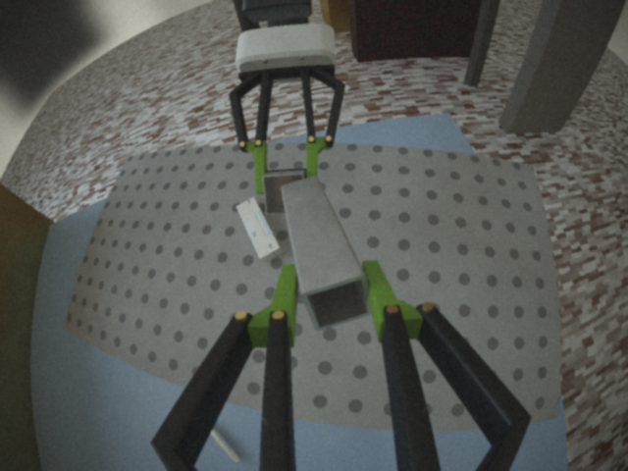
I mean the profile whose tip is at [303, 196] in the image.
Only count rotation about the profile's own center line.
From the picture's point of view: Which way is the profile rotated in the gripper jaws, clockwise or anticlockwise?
anticlockwise
